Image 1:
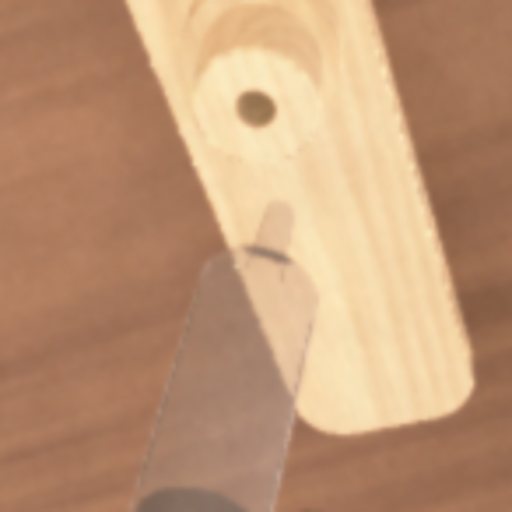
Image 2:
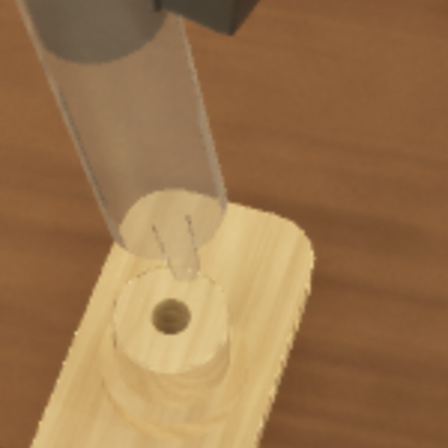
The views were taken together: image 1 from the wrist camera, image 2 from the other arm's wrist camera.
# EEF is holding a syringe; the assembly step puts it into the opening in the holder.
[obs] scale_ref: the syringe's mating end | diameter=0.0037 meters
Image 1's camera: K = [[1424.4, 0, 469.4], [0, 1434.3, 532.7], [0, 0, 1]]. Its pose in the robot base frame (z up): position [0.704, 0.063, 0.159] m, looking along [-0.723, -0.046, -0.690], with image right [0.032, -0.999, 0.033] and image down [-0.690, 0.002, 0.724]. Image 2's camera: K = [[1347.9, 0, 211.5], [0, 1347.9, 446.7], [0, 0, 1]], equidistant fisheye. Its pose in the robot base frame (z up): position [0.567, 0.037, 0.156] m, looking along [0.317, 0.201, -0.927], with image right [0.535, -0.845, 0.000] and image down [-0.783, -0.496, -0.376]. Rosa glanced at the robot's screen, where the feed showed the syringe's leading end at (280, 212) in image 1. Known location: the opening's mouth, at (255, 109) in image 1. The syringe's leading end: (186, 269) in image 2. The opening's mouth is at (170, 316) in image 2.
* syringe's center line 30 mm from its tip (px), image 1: (222, 432)
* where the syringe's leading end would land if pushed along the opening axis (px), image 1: (289, 124)
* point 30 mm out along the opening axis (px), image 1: (232, 279)
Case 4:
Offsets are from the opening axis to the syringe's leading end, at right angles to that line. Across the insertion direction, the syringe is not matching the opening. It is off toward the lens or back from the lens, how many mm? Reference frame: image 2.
Toward the lens, 3.5 mm.
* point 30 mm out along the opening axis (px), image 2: (162, 168)
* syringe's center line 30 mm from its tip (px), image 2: (128, 93)
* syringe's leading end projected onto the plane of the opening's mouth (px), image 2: (188, 343)
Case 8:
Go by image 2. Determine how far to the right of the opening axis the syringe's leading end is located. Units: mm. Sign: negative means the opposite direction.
1.9
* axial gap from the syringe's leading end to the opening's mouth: 16.6 mm
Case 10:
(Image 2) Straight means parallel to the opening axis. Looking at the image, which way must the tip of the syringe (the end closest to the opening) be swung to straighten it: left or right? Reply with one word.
left
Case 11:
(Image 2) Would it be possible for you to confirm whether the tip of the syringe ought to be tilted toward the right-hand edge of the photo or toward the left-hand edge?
It ought to be tilted toward the left-hand edge.
